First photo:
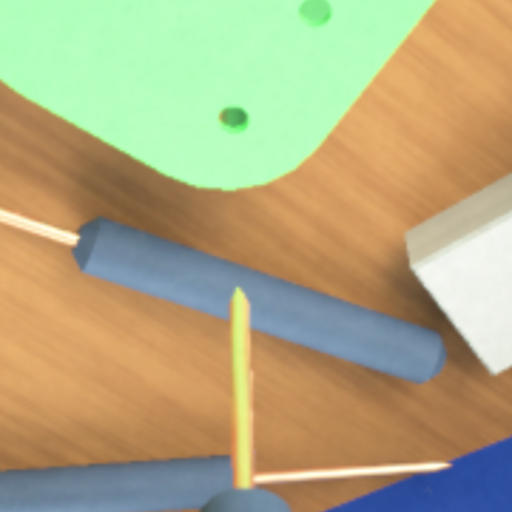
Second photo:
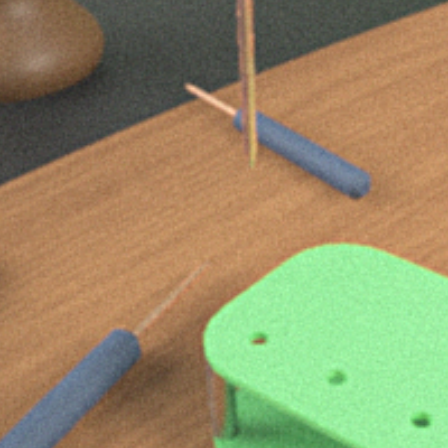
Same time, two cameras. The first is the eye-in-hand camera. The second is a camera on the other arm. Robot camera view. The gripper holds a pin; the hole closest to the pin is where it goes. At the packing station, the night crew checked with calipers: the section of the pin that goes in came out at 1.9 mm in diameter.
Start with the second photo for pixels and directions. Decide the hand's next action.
It's lined up and straight, so slide it straight in.
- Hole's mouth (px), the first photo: (233, 120)
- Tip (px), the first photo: (238, 288)
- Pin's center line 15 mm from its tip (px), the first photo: (241, 383)
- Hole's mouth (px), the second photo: (258, 338)
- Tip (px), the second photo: (250, 167)
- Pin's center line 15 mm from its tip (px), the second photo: (247, 76)
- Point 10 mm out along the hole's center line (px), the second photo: (256, 291)
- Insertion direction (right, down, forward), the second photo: [-0.01, 0.78, 0.62]
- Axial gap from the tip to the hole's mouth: 33.2 mm
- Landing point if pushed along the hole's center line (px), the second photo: (257, 338)
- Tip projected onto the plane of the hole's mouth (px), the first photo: (233, 121)
